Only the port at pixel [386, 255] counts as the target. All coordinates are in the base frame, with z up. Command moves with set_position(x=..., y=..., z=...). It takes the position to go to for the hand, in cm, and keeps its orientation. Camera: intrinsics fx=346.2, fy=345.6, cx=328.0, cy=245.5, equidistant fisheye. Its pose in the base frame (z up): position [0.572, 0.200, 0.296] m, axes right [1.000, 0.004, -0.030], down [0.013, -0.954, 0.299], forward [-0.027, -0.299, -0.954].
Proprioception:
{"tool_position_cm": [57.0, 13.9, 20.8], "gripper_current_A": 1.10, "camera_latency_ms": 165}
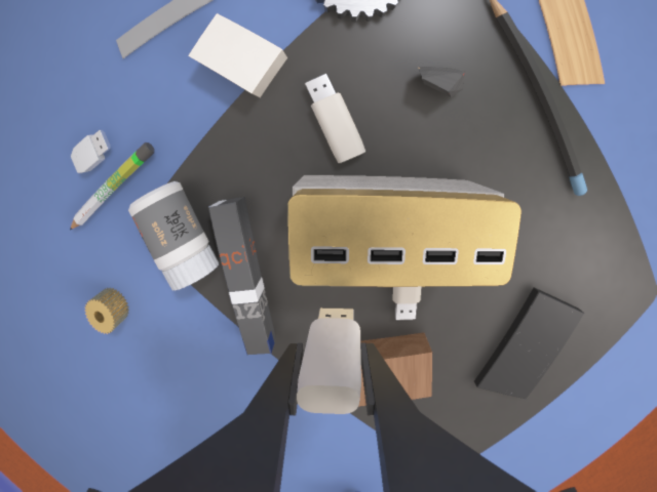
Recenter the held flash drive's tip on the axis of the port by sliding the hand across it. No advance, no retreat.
set_position(x=58.8, y=15.8, z=20.8)
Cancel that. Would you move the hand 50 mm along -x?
set_position(x=52.0, y=13.9, z=20.8)
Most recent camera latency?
165 ms
